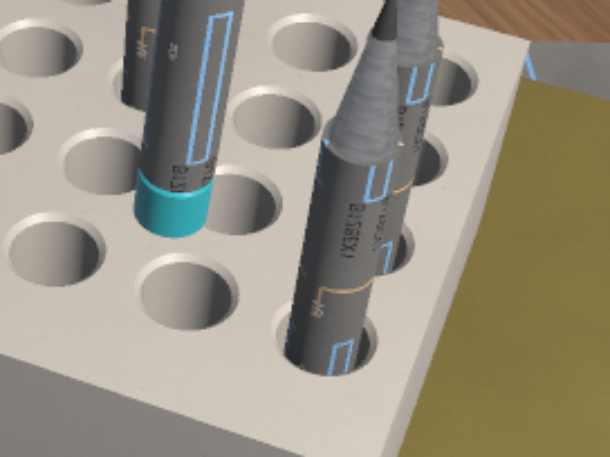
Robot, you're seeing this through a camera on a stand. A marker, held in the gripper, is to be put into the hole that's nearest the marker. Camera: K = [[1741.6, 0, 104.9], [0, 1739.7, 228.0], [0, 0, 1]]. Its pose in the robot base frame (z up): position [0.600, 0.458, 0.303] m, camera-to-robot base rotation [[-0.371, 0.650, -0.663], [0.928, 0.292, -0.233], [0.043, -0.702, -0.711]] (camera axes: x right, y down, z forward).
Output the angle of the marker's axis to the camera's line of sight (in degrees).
44
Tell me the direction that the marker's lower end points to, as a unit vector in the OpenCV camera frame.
[-0.08, 0.68, 0.72]
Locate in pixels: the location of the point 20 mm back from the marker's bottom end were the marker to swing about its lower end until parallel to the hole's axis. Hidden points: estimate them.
(179, 116)
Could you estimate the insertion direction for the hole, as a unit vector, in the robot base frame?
[0.00, 0.00, -1.00]
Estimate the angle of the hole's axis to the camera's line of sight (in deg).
43
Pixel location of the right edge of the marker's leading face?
(200, 219)
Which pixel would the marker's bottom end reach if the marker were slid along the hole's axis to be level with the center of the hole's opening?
(162, 290)
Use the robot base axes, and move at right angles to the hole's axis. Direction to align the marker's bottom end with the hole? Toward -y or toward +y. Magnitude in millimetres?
3.5 mm +y
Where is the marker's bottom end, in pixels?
(169, 215)
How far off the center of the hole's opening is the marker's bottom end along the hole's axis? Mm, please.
16.9 mm
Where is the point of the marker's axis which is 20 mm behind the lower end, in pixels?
(184, 119)
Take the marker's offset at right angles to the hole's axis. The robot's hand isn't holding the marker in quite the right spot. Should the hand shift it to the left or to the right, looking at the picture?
It should shift it to the right.
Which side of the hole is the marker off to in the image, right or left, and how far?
Left, 3.8 mm
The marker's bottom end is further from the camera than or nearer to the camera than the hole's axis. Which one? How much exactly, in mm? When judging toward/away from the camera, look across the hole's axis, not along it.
0.5 mm nearer
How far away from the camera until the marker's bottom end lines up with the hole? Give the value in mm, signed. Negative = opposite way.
0.5
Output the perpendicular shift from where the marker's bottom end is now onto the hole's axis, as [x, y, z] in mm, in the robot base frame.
[-1.5, 3.5, 0.0]
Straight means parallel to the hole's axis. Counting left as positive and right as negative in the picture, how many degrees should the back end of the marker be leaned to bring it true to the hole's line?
2°
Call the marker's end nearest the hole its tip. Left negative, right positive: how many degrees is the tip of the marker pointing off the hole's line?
-2°
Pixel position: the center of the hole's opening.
(186, 290)
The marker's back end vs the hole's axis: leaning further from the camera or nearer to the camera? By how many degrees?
1° nearer
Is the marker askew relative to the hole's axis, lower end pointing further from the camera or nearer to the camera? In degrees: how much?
1° further
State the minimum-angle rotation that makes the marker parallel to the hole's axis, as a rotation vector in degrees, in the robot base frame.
[2, 0, 0]
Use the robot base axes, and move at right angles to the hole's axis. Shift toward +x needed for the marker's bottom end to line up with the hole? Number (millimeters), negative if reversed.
-1.5
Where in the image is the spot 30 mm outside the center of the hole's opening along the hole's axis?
(202, 152)
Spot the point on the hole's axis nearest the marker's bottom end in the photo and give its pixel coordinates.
(195, 215)
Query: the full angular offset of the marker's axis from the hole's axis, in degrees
2
